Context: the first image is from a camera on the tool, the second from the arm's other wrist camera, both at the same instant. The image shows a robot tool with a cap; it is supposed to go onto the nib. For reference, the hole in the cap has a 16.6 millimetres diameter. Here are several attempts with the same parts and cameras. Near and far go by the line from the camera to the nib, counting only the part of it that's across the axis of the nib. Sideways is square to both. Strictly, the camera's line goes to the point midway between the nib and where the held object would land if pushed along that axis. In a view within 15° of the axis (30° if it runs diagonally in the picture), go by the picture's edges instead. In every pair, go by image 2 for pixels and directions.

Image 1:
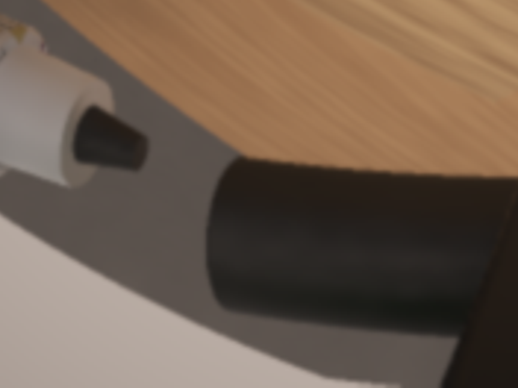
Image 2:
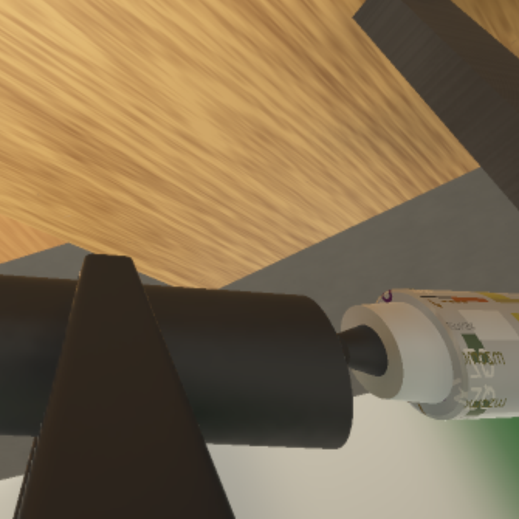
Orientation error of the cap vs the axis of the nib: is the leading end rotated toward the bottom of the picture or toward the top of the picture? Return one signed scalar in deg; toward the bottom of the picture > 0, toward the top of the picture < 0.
3

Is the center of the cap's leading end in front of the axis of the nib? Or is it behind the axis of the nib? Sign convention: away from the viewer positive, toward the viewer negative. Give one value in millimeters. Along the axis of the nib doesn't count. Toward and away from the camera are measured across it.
-7

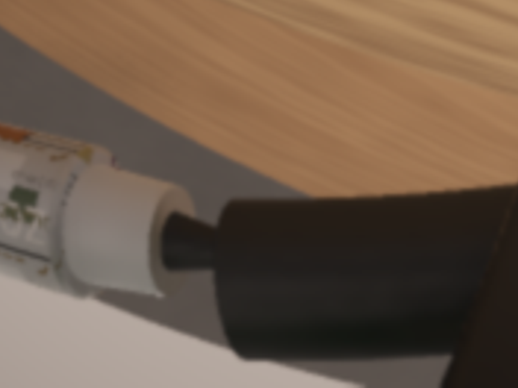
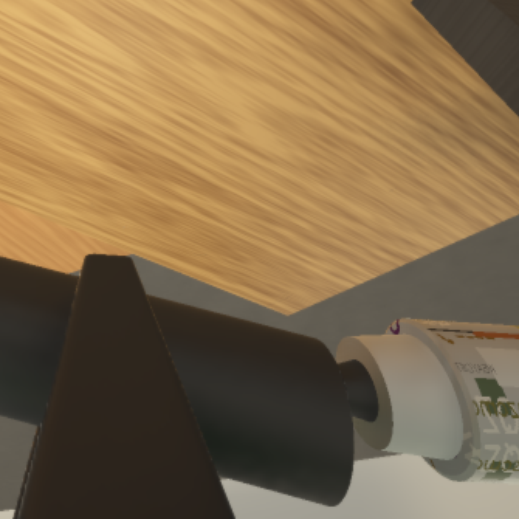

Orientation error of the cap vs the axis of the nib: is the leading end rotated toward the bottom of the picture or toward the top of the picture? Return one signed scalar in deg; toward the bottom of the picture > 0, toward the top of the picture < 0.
9

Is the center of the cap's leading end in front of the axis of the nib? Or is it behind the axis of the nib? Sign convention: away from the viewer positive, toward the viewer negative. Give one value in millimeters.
-1

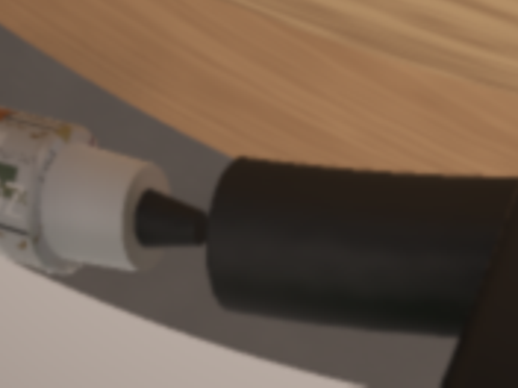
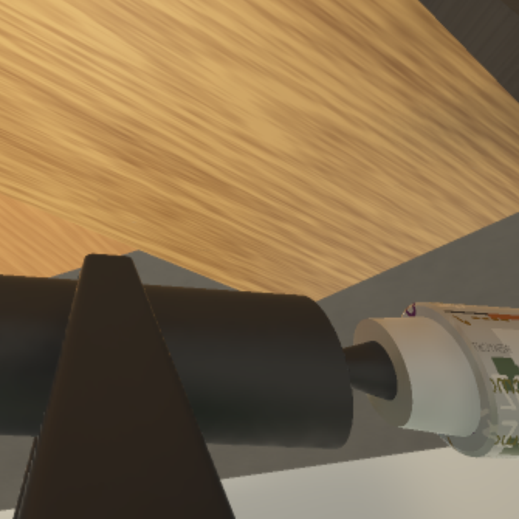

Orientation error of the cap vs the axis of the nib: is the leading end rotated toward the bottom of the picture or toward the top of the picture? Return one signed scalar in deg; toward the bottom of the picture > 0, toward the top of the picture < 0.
0

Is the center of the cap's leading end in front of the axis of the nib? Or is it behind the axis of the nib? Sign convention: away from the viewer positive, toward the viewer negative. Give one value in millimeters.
0

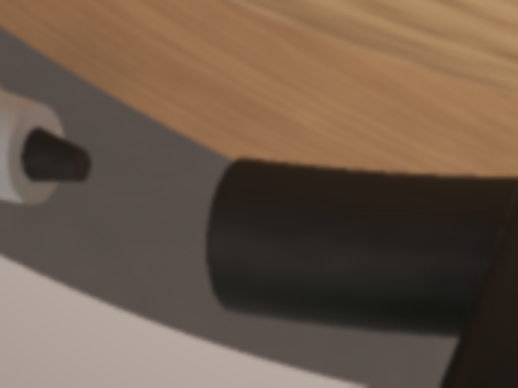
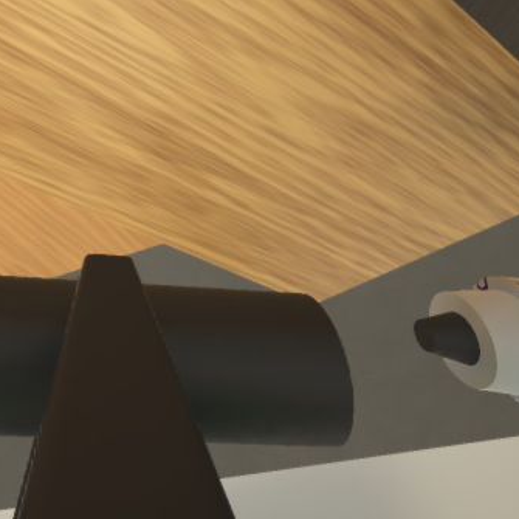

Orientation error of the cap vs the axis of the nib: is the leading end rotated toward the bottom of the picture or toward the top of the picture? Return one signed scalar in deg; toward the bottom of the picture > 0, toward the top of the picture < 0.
0

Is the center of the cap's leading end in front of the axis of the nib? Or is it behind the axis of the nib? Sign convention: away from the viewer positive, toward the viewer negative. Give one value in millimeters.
-2
